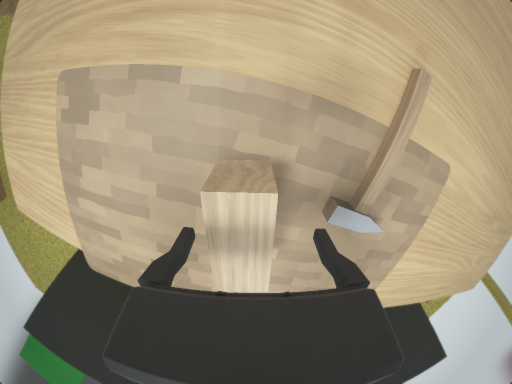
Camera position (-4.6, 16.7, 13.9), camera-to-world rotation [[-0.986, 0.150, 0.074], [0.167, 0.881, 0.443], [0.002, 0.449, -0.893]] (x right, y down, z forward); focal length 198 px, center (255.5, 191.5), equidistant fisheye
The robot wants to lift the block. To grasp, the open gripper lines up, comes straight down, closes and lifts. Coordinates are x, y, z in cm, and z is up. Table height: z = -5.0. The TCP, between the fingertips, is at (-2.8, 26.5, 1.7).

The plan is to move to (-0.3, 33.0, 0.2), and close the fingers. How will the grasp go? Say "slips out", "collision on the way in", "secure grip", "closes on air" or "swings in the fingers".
secure grip

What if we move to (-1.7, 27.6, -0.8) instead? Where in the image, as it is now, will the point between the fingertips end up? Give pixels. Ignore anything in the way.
(243, 228)

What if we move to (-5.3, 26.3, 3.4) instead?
(287, 243)
